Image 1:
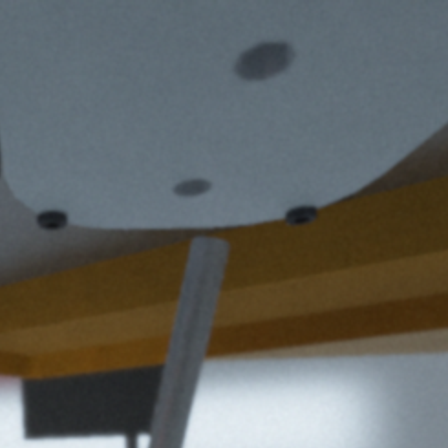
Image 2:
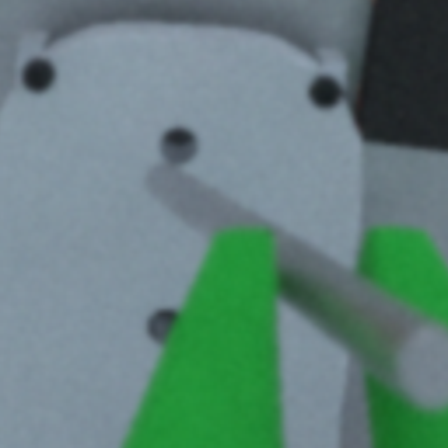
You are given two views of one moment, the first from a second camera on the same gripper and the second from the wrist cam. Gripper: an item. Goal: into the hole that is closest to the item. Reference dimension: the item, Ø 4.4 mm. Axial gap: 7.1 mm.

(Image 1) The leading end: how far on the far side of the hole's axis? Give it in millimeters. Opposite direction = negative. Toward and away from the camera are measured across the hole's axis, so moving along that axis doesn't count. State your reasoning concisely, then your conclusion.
Image 1: leading end at (211, 241), hole at (192, 188)
Image 2: leading end at (164, 181), hole at (178, 146)
Let g be the gap along the axis, d the offset away from image 1's camera, and s the offset to the right in image 1
s ≈ 2.0 mm
In image 1 it looks 6.0 mm out along the axis: 0.92 g + 0.39 d - 0.01 s = 6.0
In image 2 it looks 3.9 mm out along the axis: 0.31 g - 0.93 d + 0.21 s = 3.9
Solving: g = 7.1 mm, d = -1.4 mm
Answer: -1.4

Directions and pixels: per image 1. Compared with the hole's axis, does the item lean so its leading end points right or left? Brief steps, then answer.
Leading end at (211, 241)
20 mm back along its center line: (174, 406)
If it were straight, that would be at (218, 411)
The difference has a component of 44.5 px left
At about 8.48 px/mm, that's 44.5 / 8.48 = 5.2 mm
Its rear end leans asin(5.2 / 20) = 15° that way, so its leading end points right
Answer: right

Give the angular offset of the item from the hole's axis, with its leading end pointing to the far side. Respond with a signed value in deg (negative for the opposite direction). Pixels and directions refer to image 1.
-8
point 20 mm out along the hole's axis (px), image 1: (199, 353)
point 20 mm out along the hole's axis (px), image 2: (178, 208)
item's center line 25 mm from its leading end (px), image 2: (223, 221)
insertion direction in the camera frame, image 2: [-0.03, -0.13, 0.99]
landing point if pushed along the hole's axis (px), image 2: (165, 160)
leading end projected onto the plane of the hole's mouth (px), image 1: (209, 180)
